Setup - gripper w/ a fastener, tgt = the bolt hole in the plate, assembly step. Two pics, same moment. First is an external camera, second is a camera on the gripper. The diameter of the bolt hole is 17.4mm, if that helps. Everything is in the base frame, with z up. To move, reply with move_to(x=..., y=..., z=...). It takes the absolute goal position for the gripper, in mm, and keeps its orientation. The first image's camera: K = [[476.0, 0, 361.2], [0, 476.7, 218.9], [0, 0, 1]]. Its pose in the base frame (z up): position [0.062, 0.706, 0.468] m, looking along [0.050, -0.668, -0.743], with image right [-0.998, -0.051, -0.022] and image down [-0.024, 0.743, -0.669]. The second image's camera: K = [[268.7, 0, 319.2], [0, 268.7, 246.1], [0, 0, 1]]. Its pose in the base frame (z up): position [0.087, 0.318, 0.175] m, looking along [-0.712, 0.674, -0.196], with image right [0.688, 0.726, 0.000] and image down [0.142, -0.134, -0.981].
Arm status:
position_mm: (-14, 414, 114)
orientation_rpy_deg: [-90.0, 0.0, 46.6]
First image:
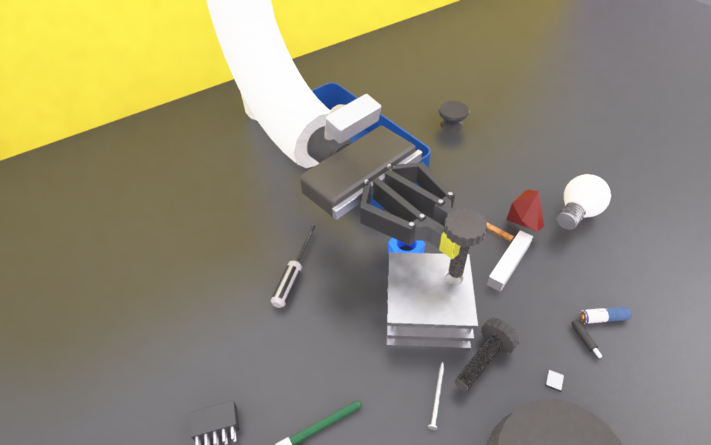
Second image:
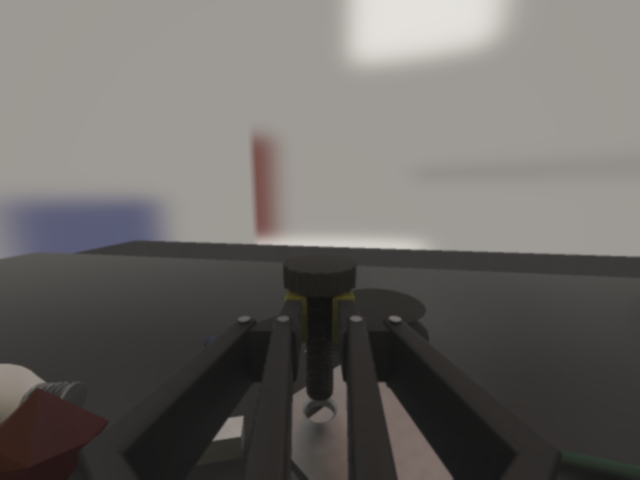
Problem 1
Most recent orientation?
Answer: [-90.0, 0.0, 46.6]

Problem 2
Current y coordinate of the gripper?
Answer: 414 mm
